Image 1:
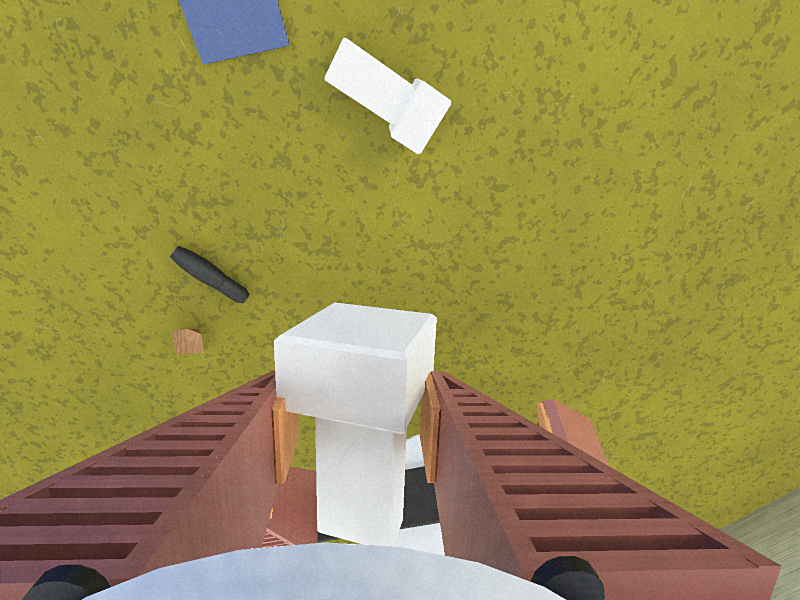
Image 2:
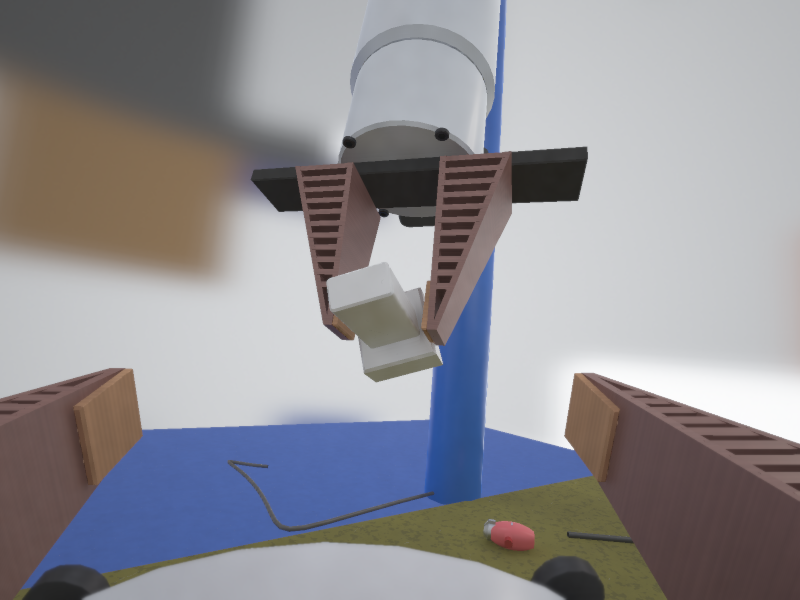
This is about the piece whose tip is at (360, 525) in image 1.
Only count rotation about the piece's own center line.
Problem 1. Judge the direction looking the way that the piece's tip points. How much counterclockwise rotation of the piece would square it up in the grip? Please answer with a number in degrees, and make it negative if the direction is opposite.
19.0
